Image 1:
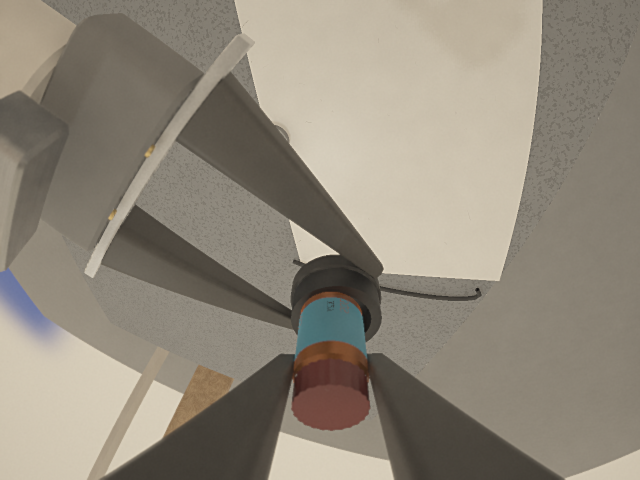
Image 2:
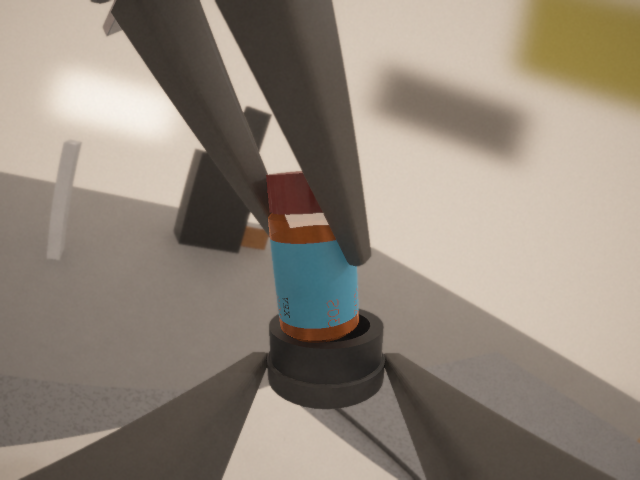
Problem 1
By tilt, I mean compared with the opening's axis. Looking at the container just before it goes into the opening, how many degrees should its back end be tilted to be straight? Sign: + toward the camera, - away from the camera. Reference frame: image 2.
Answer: -5°
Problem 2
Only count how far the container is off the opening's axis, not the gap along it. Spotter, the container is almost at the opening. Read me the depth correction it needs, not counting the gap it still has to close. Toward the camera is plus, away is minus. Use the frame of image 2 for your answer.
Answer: -6 mm
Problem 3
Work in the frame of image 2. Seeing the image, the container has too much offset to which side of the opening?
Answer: The left
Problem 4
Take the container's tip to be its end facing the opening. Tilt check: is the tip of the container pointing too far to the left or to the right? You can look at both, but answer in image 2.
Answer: right
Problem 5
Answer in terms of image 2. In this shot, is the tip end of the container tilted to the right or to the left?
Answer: It's tilted to the right.
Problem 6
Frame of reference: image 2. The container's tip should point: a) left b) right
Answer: a
